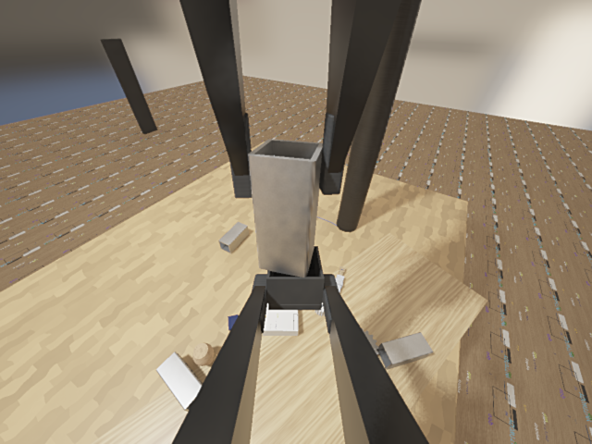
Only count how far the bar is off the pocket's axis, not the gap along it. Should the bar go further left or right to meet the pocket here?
right
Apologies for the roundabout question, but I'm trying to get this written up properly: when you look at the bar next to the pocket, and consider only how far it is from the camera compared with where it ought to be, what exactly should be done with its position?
Move it closer to the camera
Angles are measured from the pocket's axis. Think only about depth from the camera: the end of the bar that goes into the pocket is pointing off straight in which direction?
Away from the camera
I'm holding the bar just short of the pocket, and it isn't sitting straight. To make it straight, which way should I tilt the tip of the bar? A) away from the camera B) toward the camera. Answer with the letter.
B
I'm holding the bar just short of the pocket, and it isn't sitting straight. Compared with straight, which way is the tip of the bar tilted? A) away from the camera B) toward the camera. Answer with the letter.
A
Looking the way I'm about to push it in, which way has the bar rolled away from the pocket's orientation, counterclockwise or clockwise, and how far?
Clockwise, 14°.
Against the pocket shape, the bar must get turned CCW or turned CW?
CCW
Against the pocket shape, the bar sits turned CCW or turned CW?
CW
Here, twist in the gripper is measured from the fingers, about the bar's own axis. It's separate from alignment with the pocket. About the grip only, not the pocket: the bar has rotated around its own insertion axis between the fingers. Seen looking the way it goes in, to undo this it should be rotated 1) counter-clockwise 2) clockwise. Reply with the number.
1
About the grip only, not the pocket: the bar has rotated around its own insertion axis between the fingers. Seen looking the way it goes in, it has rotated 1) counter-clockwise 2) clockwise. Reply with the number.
2
